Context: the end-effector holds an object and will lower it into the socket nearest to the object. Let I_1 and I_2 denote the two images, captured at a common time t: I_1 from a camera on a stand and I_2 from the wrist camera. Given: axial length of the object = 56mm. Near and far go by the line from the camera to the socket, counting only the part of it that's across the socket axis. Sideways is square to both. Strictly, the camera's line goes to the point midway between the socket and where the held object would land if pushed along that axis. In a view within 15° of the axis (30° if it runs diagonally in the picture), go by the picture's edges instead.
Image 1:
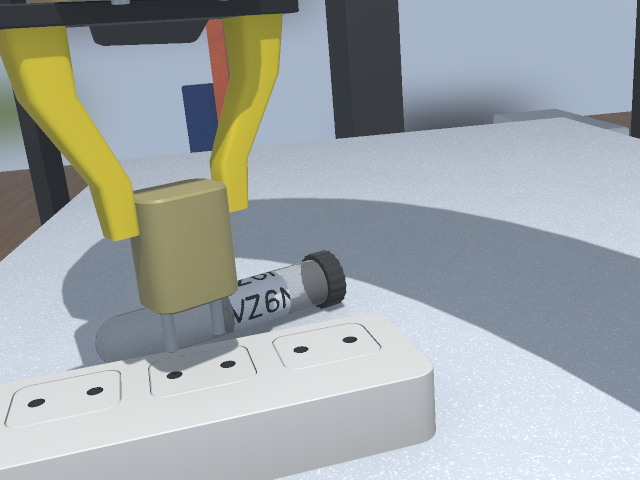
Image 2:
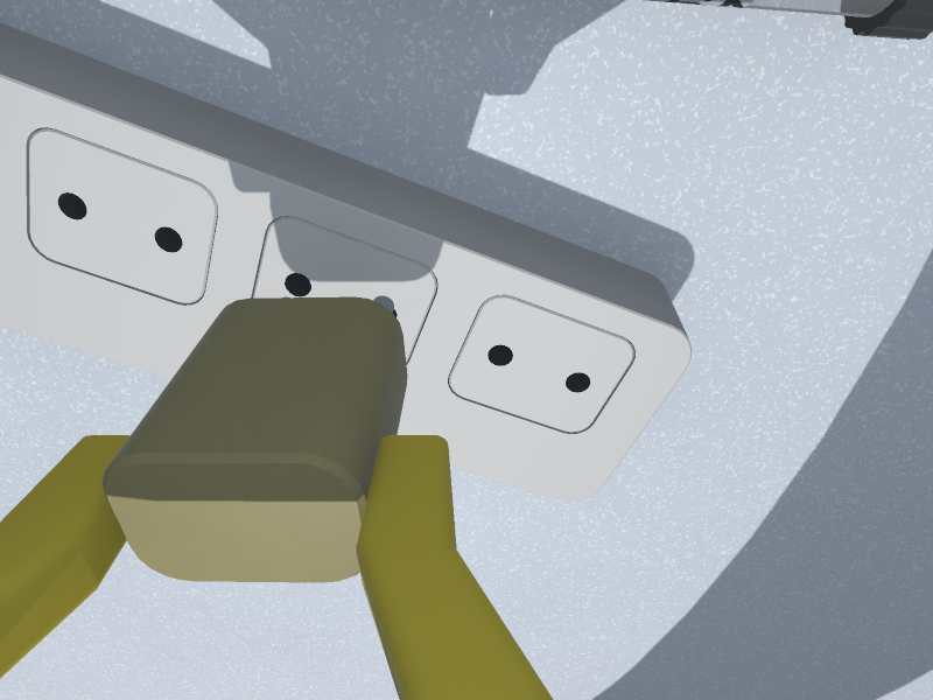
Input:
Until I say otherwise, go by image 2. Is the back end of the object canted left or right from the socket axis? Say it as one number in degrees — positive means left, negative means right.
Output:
-1

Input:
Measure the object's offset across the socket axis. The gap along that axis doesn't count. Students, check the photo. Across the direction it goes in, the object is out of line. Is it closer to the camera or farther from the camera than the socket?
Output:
Closer

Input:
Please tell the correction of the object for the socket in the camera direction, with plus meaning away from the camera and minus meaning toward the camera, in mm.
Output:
+4 mm

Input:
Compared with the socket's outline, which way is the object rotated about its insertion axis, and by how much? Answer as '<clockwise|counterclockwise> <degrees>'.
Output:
counterclockwise 23

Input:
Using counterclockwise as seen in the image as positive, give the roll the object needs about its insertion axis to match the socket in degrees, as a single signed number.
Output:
-23
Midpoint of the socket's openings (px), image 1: (201, 369)
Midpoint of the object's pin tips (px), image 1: (196, 342)
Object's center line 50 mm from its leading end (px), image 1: (177, 206)
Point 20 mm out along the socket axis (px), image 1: (193, 317)
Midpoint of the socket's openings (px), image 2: (341, 300)
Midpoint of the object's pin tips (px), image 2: (335, 304)
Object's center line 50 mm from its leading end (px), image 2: (255, 490)
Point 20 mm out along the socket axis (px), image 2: (318, 351)
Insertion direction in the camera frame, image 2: [0.05, -0.54, 0.84]
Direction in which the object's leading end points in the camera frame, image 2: [0.04, -0.55, 0.84]
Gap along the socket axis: 9 mm
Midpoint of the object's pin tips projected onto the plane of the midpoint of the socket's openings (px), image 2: (345, 283)
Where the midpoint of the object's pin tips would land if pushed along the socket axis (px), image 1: (199, 364)

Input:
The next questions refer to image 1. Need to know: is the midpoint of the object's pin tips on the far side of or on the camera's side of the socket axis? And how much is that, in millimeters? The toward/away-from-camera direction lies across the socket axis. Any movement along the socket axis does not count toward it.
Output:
Far side, 4 mm

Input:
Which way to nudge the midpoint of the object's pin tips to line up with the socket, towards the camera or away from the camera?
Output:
Towards
